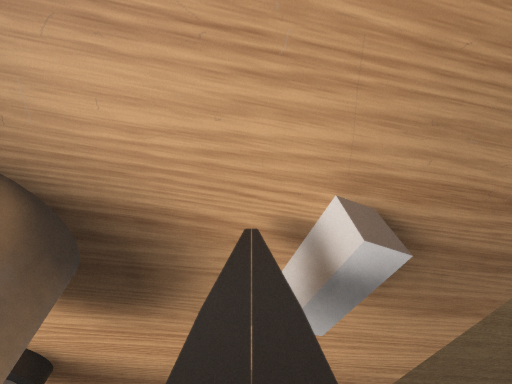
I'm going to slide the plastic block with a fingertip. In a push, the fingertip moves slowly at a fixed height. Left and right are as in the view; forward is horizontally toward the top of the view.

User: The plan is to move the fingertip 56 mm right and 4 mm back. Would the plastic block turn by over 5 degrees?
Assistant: Yes.

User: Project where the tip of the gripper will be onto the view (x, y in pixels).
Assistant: (362, 236)

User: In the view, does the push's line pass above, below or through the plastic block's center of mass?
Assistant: Above it

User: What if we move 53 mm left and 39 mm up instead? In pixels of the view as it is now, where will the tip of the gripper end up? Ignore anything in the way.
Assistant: (92, 315)
